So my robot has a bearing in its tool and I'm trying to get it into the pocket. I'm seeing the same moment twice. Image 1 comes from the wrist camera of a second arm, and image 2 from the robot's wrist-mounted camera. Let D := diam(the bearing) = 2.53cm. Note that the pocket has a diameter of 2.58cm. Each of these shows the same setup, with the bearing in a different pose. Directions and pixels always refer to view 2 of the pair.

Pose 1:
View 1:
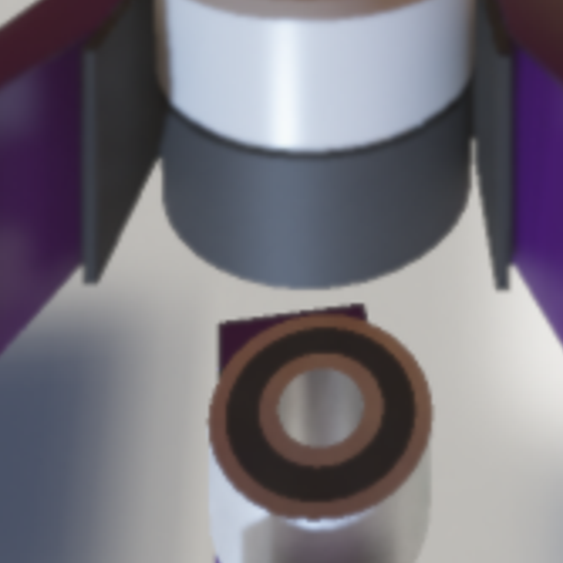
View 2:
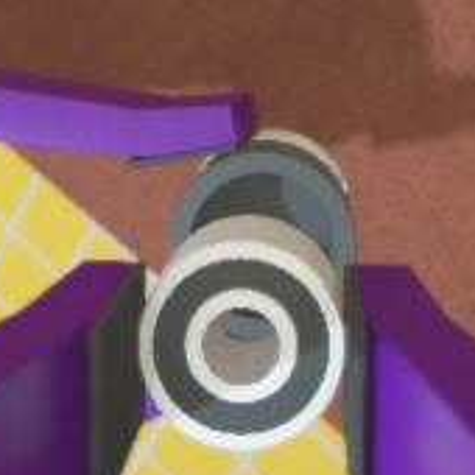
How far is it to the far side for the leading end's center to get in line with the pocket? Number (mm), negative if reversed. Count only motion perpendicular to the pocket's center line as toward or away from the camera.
0
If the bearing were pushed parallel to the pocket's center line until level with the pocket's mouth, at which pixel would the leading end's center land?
x=262, y=245

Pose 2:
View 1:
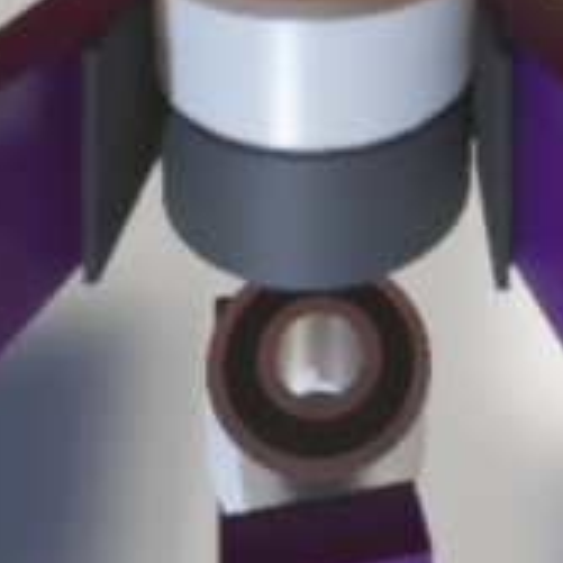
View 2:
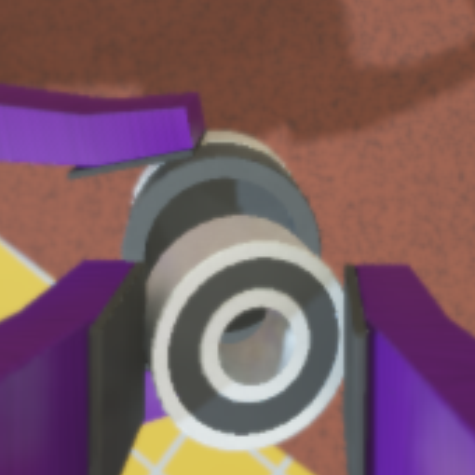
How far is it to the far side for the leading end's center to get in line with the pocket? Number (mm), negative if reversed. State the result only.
0
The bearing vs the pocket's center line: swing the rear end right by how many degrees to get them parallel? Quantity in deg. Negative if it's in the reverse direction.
-9
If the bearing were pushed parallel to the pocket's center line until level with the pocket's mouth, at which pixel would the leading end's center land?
x=224, y=255

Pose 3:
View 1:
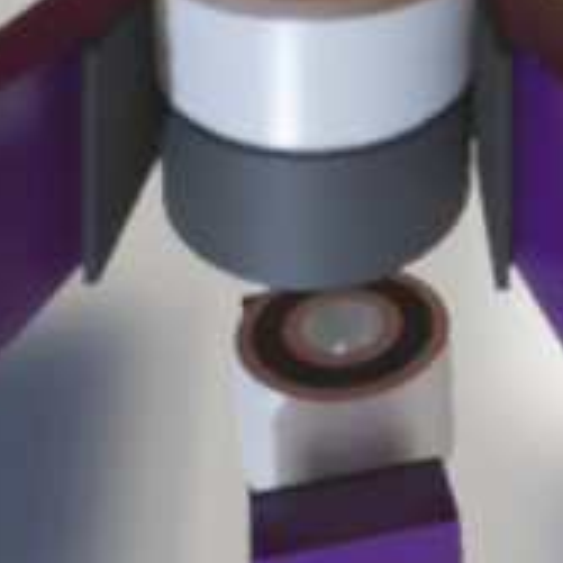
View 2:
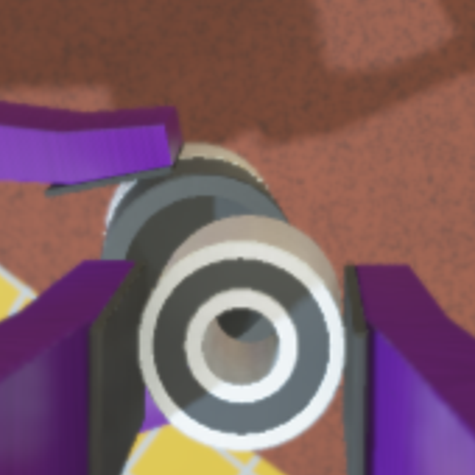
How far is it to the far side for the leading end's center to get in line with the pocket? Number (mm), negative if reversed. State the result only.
2
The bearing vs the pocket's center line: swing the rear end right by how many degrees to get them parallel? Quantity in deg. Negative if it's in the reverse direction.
11
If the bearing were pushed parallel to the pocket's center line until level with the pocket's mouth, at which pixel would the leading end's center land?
x=230, y=252

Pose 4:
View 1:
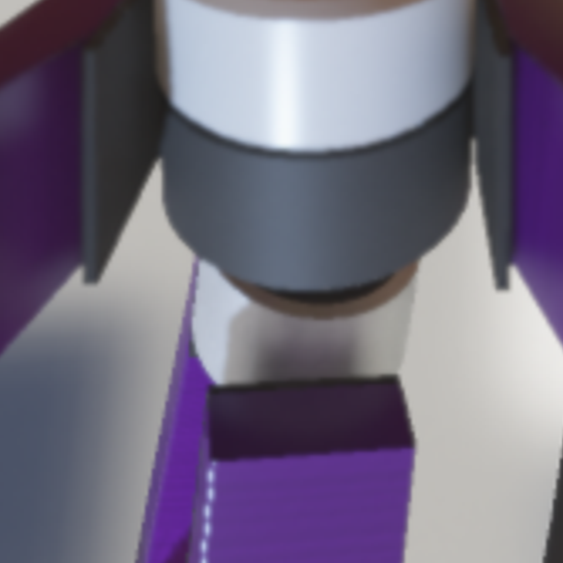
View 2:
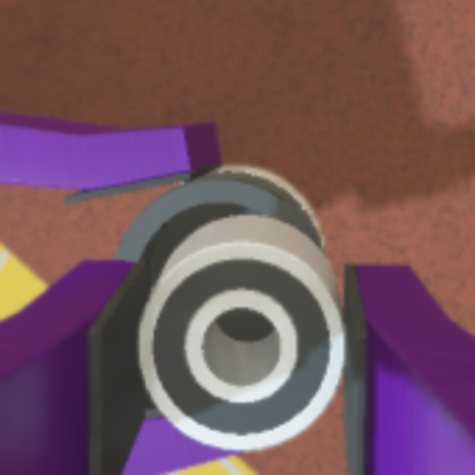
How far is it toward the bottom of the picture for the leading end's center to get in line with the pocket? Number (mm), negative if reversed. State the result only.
0
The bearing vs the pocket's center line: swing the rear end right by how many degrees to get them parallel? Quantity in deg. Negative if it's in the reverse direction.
-1
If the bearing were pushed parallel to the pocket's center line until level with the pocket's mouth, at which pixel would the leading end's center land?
x=253, y=288
